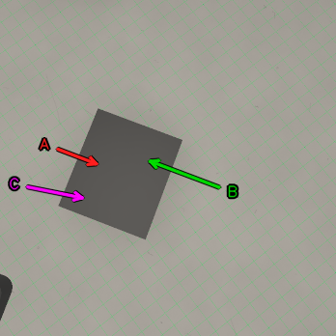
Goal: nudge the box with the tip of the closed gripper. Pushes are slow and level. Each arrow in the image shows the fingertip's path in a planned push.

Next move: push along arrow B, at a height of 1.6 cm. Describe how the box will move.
It slides, and turns counterclockwise by about 15° (seen from above).
